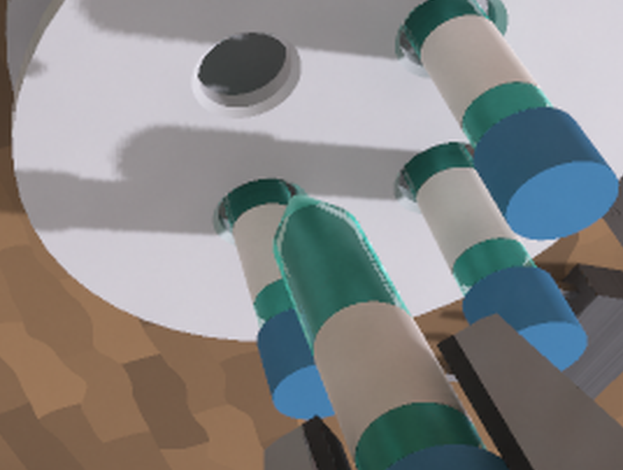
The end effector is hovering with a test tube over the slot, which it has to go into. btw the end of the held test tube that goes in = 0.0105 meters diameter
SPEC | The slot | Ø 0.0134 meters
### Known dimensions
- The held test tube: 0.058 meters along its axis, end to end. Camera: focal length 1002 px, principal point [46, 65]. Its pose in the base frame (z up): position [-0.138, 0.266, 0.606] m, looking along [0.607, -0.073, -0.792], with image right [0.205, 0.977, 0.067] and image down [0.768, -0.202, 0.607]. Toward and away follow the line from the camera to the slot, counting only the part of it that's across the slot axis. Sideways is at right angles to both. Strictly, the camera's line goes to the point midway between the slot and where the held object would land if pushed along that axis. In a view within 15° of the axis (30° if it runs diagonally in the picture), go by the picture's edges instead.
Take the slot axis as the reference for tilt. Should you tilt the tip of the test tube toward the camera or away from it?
toward
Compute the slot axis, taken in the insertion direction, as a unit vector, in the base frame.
[0.00, 0.00, -1.00]
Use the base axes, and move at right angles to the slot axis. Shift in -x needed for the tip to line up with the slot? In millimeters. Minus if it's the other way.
+3.3
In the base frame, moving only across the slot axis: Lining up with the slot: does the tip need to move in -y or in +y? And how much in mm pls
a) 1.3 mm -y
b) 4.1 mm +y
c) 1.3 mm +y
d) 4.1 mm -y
a
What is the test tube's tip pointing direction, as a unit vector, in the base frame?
[0.28, 0.01, -0.96]
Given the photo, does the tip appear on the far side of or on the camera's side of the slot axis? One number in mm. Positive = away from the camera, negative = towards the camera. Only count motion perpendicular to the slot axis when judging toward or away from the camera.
+3.4
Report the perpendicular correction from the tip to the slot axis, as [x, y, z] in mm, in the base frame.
[-3.3, -1.3, 0.0]
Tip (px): [298, 203]
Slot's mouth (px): [246, 76]
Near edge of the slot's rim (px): [233, 41]
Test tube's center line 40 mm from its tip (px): [404, 426]
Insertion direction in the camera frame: [-0.07, -0.61, 0.79]
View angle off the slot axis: 41 degrees
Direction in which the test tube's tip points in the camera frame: [0.00, -0.37, 0.93]
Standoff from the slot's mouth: 22.4 mm
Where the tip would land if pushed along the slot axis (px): [257, 91]
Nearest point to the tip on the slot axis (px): [287, 187]
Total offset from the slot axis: 3.5 mm
